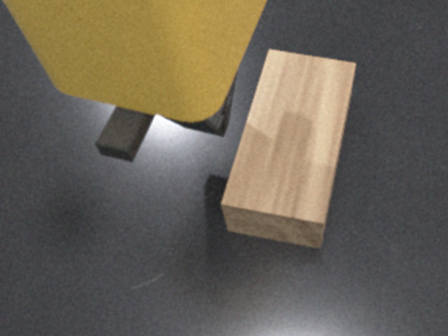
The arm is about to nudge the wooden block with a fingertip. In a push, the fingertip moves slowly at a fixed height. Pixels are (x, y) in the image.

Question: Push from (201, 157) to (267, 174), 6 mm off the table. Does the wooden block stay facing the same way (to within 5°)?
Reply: No
